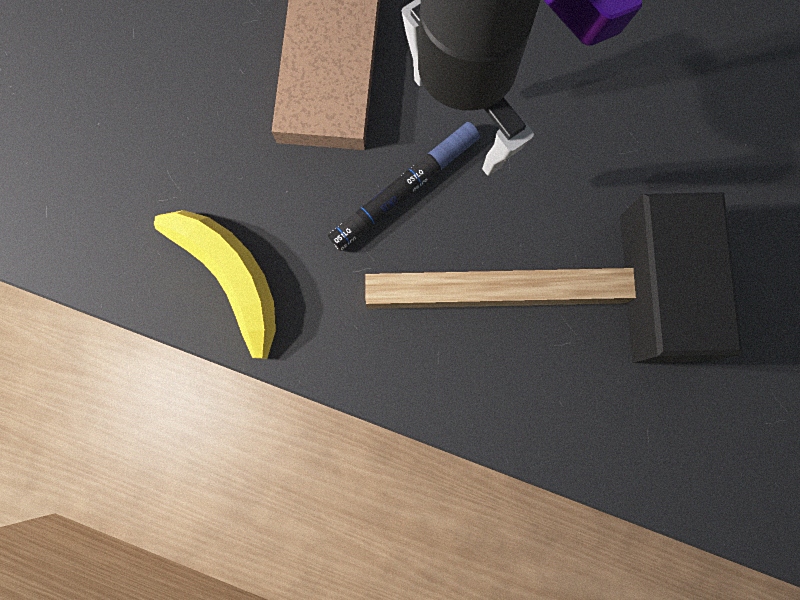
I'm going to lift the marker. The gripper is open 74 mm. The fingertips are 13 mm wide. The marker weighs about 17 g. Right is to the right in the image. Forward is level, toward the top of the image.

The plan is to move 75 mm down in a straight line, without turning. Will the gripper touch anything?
Yes
